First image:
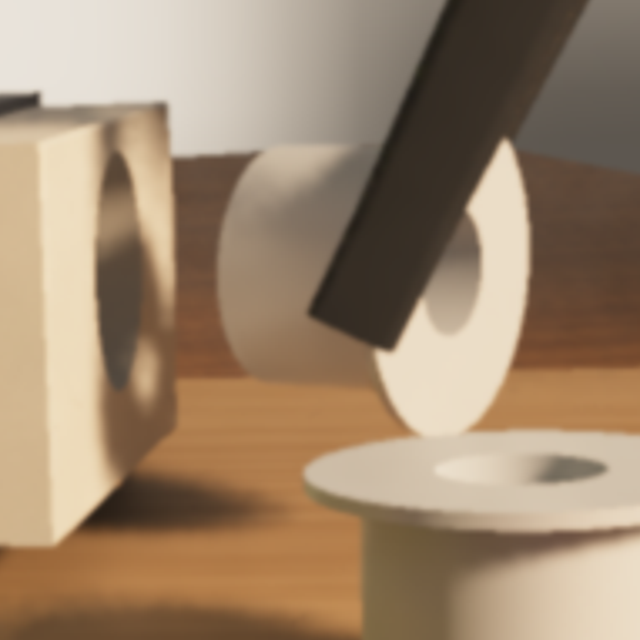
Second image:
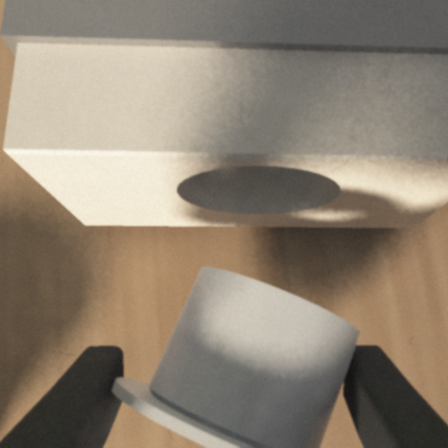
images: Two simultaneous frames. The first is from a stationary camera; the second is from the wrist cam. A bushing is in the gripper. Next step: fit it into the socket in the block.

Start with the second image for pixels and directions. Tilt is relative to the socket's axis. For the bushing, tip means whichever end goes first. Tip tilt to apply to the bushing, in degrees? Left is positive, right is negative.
+22°
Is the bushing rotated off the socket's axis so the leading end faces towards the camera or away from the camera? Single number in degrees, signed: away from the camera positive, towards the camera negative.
+1
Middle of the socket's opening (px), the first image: [119, 271]
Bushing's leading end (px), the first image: [280, 265]
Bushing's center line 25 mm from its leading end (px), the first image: [425, 270]
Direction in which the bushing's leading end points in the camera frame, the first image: [-0.75, -0.10, 0.65]
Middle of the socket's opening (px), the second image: [258, 193]
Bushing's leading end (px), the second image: [278, 301]
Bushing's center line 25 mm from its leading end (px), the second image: [234, 413]
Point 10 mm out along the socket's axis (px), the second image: [258, 235]
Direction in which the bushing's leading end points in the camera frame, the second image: [0.38, -0.88, 0.28]
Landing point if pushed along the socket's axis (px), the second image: [277, 193]
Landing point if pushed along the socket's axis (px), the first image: [124, 268]
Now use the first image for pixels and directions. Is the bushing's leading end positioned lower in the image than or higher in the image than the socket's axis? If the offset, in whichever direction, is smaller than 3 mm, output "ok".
ok
